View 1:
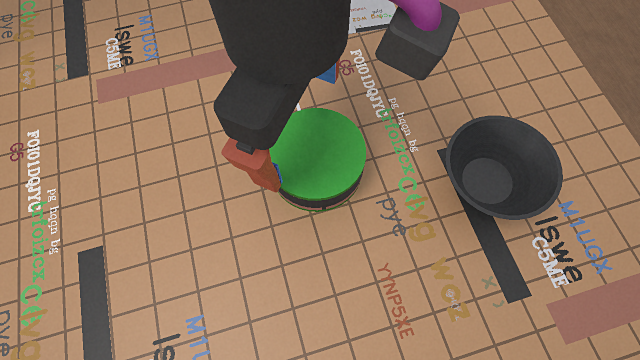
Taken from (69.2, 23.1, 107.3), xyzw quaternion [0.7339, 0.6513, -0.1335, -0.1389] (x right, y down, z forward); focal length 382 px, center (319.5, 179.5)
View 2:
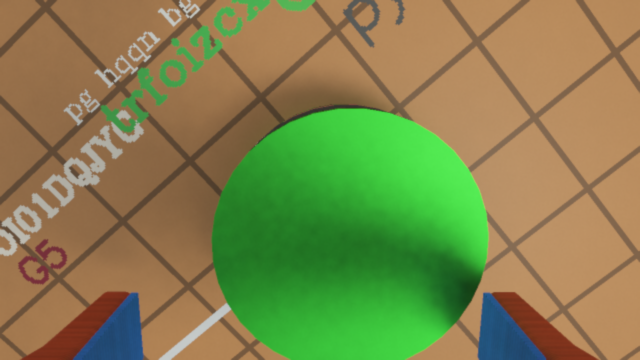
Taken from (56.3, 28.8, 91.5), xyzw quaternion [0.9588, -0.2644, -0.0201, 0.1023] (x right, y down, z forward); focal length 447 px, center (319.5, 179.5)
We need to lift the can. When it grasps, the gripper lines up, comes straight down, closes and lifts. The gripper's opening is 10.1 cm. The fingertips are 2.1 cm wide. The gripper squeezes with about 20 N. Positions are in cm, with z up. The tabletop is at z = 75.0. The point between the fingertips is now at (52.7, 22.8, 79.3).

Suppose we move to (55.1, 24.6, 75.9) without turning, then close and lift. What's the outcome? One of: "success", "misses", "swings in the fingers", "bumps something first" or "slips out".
success
